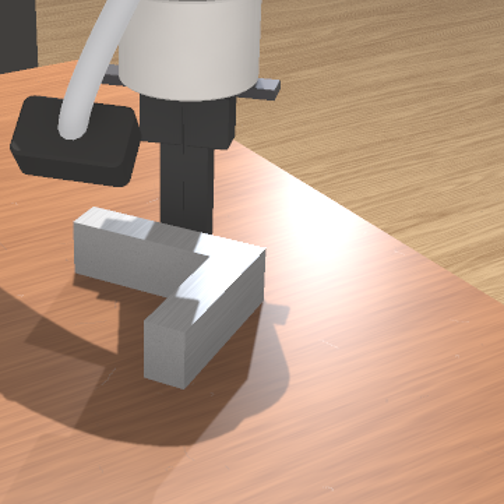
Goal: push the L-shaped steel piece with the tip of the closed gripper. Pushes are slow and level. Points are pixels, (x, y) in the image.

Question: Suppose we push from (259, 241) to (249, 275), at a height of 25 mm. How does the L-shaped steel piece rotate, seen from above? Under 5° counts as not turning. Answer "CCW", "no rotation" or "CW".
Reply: CW
